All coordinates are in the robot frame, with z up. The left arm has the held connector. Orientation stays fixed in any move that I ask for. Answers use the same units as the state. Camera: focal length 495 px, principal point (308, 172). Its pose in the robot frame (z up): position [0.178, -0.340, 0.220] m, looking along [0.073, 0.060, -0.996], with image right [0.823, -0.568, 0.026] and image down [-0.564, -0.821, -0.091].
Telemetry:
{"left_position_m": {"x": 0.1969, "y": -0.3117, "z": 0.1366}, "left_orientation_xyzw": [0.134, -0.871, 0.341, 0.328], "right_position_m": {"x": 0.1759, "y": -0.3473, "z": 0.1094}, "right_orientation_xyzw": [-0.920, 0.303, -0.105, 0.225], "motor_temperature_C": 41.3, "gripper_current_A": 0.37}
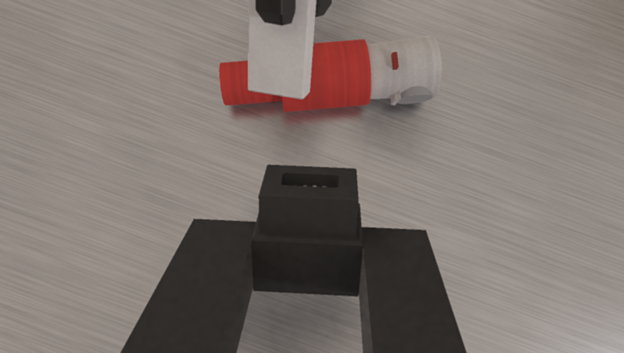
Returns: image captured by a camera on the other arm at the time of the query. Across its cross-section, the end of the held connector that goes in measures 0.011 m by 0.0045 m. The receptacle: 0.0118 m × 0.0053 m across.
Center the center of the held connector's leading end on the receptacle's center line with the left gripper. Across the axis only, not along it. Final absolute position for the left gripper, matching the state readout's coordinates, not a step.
{"x": 0.2019, "y": -0.3156, "z": 0.1371}
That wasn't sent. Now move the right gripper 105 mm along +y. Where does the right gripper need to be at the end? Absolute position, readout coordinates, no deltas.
{"x": 0.1759, "y": -0.2423, "z": 0.1094}
